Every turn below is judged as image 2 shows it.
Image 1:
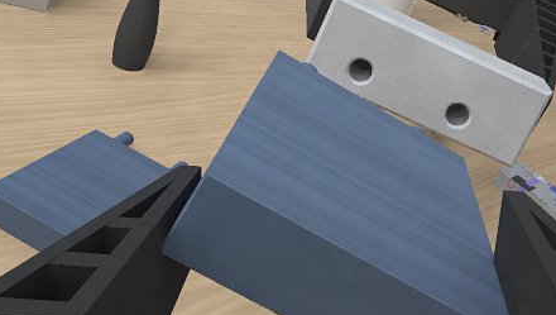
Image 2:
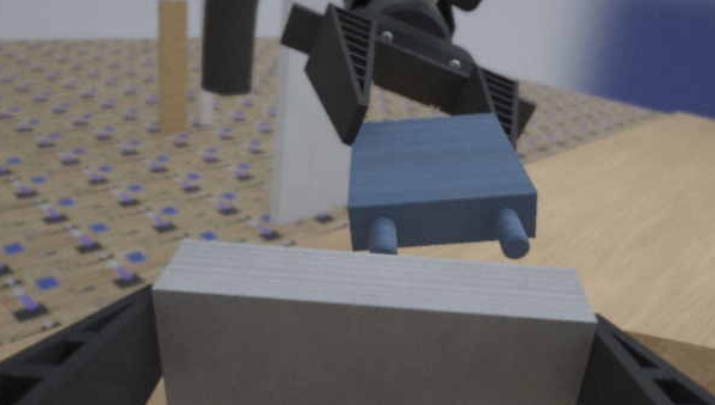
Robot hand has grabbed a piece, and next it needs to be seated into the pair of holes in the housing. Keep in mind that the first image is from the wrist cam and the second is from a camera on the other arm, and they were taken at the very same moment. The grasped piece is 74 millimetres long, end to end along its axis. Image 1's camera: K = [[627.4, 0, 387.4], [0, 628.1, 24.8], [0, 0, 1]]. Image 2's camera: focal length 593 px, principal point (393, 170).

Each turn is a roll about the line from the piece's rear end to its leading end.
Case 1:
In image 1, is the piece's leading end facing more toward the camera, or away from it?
away
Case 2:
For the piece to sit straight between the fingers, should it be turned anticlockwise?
no
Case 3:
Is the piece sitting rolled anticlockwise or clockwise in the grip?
anticlockwise
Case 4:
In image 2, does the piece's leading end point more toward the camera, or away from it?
toward
